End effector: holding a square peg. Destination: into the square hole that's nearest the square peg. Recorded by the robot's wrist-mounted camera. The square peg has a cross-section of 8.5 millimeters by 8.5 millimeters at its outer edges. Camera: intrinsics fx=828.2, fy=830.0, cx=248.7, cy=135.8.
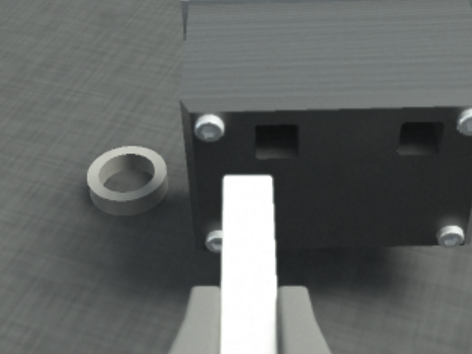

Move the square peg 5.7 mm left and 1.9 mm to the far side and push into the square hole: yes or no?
No. That move goes the wrong way. Shift the square peg 5.7 mm right and 1.9 mm to the far side. Then slide it straight in.
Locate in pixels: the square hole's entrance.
(276, 141)
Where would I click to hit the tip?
(247, 193)
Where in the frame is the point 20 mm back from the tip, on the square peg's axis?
(248, 279)
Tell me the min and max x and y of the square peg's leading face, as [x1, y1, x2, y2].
[223, 175, 271, 209]
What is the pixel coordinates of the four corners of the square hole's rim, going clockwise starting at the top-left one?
(254, 125), (299, 124), (299, 157), (255, 158)
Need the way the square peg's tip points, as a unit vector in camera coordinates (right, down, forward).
[-0.01, -0.65, 0.76]
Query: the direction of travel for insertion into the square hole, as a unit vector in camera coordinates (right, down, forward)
[0.00, -0.66, 0.76]
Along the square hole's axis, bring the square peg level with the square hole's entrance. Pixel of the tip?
(247, 134)
